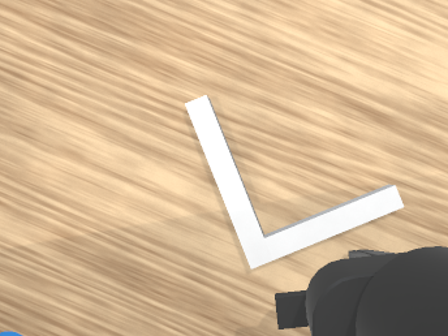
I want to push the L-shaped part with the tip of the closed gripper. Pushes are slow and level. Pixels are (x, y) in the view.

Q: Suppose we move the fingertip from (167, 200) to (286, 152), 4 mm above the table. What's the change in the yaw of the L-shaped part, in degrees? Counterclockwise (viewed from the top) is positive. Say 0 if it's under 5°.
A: -35
